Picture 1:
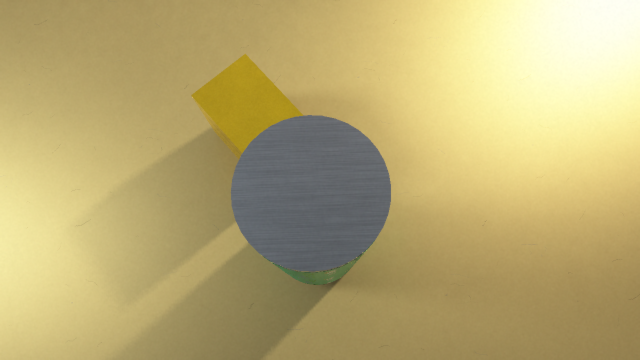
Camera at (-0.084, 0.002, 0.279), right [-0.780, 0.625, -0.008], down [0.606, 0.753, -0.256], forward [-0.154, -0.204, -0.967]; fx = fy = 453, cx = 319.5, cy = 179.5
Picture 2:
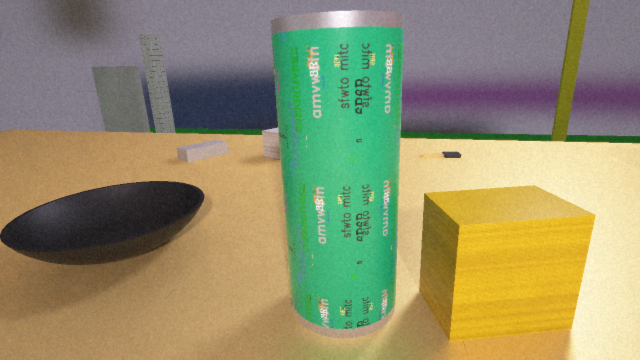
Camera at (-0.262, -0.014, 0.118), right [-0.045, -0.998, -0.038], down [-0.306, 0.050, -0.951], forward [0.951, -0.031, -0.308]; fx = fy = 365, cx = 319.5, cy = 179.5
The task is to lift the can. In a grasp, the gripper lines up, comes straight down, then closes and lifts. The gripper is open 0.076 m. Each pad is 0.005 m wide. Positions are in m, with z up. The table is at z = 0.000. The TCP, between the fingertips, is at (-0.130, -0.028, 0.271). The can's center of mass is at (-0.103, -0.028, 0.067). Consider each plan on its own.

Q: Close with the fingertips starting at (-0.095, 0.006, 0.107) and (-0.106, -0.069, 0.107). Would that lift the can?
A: Yes.

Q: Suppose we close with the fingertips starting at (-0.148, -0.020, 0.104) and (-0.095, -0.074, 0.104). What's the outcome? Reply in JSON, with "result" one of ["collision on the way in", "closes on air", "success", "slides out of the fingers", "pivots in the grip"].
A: {"result": "slides out of the fingers"}

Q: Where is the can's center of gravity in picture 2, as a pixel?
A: (340, 177)

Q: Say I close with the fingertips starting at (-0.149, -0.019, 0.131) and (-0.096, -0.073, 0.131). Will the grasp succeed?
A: No

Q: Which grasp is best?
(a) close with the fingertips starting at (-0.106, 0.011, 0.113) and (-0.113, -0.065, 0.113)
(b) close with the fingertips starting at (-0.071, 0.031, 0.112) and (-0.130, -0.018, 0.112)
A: (a)

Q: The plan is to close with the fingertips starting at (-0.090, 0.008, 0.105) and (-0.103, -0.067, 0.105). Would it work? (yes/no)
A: yes

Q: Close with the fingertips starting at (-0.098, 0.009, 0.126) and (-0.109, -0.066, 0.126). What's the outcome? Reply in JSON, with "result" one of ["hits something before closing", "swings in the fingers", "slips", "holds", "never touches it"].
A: {"result": "holds"}

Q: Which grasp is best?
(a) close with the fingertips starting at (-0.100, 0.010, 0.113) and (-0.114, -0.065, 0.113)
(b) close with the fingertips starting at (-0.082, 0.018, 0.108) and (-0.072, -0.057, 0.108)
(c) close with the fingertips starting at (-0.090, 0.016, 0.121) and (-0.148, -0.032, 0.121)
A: (a)

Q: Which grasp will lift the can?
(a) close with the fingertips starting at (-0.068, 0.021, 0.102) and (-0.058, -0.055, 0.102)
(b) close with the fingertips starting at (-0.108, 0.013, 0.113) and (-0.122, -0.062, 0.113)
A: (b)
